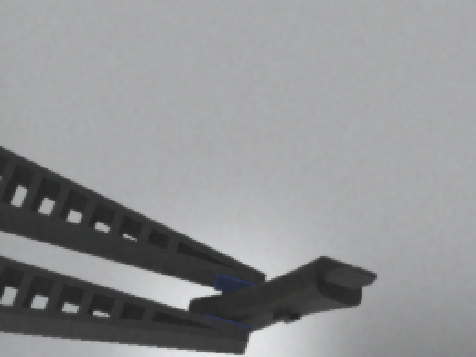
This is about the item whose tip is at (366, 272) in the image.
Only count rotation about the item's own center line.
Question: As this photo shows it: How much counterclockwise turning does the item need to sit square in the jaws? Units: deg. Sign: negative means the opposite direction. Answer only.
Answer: -19.5

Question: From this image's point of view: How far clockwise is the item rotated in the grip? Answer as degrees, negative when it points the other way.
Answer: -19.5
